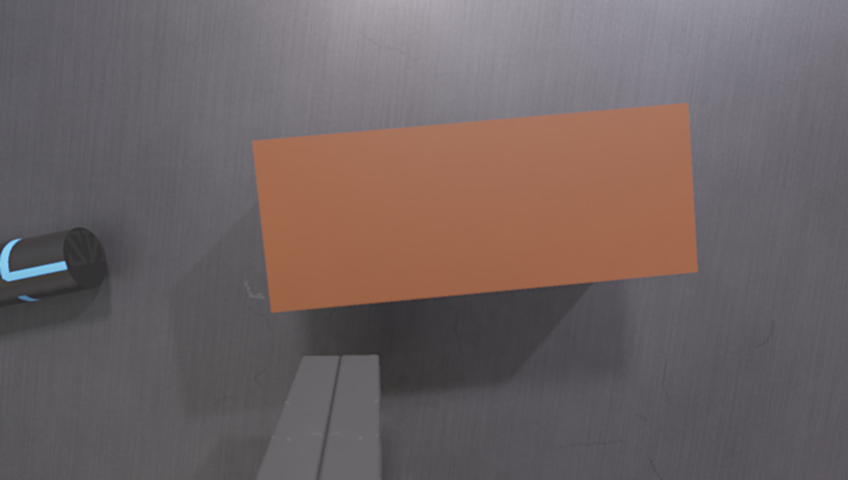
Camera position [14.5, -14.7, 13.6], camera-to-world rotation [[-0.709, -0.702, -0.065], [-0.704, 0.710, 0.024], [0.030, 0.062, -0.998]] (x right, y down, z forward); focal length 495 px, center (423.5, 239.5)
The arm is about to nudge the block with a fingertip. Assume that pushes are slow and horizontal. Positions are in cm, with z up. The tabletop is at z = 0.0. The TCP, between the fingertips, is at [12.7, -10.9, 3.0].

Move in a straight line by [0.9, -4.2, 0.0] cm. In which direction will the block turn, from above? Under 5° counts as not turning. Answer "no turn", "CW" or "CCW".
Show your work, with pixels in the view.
The push goes from [343, 390] to [451, 224].
In the view, it goes mostly up.
The center of mass is at [468, 207]. Projected to the push's height, it's at [474, 207].
The push's line passes left of the center of mass.
Pushing up, left of the center of mass, turns it clockwise.
Answer: CW

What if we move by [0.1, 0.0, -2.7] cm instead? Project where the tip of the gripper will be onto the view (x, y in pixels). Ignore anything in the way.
[353, 351]
